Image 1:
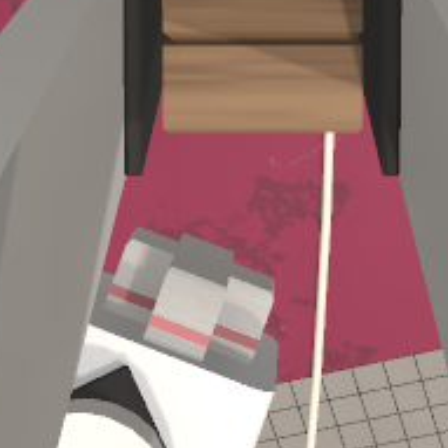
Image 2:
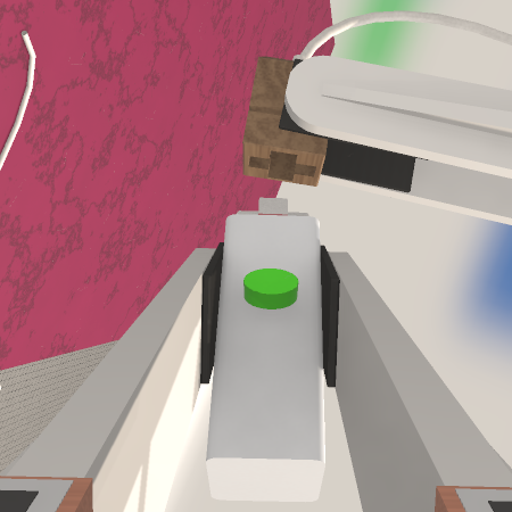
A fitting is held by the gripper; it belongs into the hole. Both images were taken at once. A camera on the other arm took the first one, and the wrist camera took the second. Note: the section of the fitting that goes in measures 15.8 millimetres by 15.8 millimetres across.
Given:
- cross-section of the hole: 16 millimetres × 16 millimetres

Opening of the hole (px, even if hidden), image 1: x=262, y=107
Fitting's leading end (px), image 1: x=204, y=258
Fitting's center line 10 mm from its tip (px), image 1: x=170, y=352
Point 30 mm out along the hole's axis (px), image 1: x=262, y=395
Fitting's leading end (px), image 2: x=272, y=220
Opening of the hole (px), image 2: x=281, y=166
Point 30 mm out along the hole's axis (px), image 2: x=261, y=288
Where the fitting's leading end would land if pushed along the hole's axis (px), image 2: x=283, y=156
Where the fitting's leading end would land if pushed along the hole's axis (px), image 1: x=204, y=107

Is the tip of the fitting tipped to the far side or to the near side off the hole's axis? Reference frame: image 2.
Far side

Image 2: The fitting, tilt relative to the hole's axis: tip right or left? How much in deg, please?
Left, 6°

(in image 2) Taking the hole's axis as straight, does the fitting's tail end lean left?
No

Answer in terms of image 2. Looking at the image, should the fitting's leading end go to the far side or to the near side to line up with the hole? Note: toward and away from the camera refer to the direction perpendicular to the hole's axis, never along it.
Far side

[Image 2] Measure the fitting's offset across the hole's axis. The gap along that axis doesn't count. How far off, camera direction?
6 mm too close to the camera.

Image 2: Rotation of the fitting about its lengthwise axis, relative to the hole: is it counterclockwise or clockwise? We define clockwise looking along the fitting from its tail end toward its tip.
Counterclockwise

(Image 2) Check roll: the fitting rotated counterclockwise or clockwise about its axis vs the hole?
Counterclockwise
